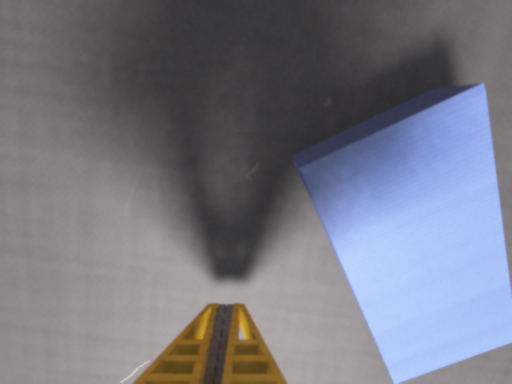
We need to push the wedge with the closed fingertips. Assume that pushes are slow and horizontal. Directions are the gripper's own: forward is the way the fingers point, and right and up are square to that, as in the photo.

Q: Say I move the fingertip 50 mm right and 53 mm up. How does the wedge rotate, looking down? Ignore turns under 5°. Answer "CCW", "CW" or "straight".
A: CW

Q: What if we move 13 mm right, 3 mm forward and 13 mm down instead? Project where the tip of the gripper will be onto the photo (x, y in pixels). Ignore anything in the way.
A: (266, 339)

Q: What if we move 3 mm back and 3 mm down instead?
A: (225, 325)
